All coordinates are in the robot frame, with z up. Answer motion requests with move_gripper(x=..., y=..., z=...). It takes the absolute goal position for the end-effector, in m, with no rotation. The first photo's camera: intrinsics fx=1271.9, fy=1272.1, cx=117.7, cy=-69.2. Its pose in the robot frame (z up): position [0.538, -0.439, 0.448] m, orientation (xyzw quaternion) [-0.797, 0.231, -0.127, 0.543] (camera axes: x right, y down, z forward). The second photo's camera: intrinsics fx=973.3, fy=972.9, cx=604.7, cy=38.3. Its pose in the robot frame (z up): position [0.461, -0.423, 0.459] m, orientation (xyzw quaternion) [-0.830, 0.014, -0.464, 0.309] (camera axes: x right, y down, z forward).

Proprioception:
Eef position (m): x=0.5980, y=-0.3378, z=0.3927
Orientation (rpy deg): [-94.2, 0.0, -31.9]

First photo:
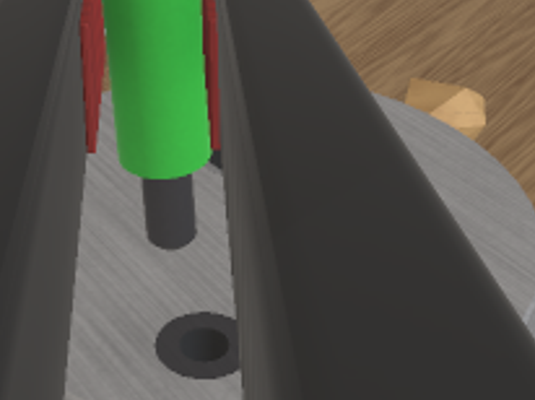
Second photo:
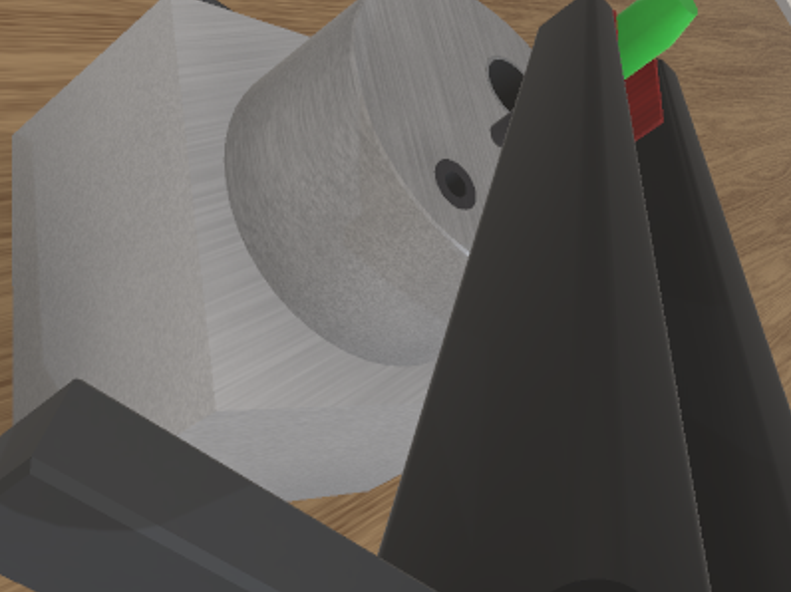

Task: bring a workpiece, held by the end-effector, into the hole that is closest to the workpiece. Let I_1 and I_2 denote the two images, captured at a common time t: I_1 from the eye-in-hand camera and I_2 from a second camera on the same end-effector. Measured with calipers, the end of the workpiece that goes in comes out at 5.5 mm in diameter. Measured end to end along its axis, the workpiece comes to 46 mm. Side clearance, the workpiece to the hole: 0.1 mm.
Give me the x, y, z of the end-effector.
x=0.5980, y=-0.3378, z=0.3927
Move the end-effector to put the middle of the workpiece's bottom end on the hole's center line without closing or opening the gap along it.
move_gripper(x=0.6007, y=-0.3393, z=0.3927)
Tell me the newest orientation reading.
[-94.2, 0.0, -31.9]
